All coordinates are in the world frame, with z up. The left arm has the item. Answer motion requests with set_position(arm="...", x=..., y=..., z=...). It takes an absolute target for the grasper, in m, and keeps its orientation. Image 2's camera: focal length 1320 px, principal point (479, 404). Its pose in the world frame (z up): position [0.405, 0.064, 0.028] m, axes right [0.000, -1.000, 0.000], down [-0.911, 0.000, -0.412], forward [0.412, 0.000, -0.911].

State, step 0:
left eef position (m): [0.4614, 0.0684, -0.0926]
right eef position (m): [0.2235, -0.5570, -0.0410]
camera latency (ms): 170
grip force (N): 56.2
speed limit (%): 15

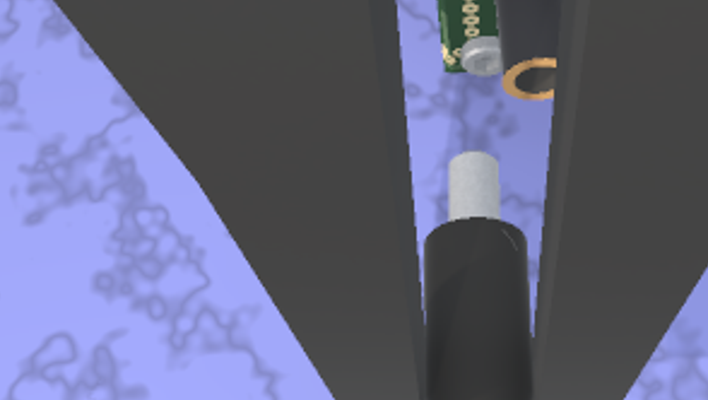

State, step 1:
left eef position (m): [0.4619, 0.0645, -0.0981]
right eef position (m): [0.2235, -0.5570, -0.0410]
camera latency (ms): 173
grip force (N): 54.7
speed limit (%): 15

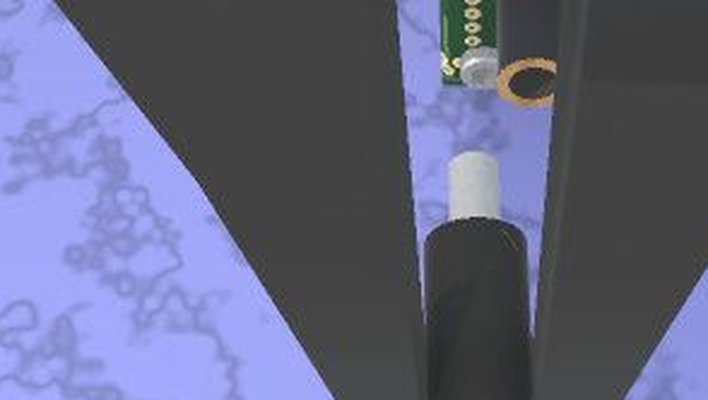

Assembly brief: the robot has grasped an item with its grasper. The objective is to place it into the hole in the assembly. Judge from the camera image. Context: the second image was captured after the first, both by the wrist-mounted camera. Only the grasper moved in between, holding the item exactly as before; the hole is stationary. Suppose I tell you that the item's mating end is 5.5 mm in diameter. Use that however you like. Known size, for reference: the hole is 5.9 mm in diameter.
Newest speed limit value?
15%
